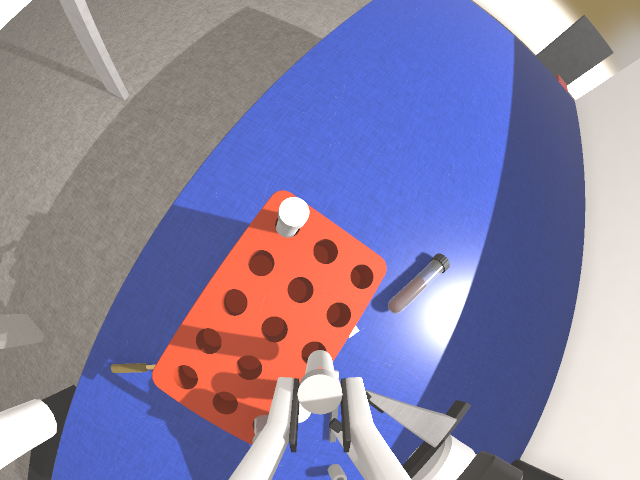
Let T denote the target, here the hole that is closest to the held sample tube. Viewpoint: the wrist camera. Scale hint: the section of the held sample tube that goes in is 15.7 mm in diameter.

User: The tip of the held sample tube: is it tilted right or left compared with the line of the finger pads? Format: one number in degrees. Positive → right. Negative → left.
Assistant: 0

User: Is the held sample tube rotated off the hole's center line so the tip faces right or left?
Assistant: Right

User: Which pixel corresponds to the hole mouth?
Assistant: [314, 353]

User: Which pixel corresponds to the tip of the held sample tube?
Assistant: [319, 361]

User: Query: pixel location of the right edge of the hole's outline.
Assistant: [326, 353]

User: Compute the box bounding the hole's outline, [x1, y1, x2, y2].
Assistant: [301, 341, 326, 365]

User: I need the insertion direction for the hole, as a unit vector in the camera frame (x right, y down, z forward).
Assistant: [-0.22, 0.18, 0.96]

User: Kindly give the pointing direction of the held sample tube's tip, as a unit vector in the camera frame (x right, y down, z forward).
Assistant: [0.00, 0.20, 0.98]
